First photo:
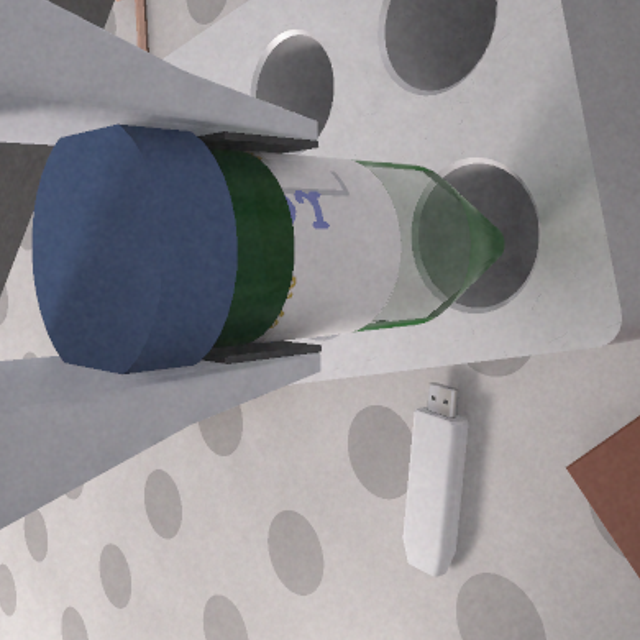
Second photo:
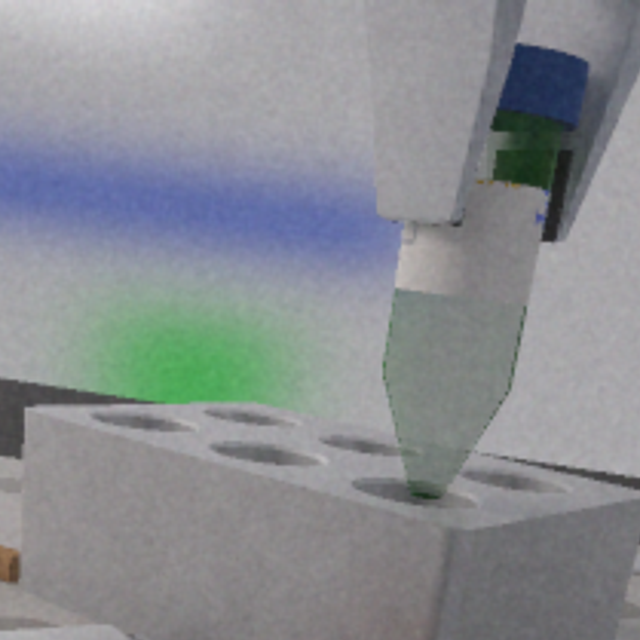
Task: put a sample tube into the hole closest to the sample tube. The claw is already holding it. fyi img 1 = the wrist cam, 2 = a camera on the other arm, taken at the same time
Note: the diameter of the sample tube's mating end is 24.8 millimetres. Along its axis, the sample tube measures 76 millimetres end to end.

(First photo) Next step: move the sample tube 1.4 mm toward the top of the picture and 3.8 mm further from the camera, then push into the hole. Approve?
Yes. It's already straight, so go ahead.
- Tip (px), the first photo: (489, 243)
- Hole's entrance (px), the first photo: (471, 235)
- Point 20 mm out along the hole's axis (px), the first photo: (396, 236)
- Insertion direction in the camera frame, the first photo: [0.75, -0.02, 0.66]
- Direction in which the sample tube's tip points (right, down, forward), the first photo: [0.75, -0.02, 0.66]
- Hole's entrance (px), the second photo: (417, 492)
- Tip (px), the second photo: (425, 496)
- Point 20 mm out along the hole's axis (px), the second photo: (435, 390)
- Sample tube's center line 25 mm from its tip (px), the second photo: (448, 365)
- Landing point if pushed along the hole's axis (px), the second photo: (425, 496)
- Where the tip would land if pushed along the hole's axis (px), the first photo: (489, 243)
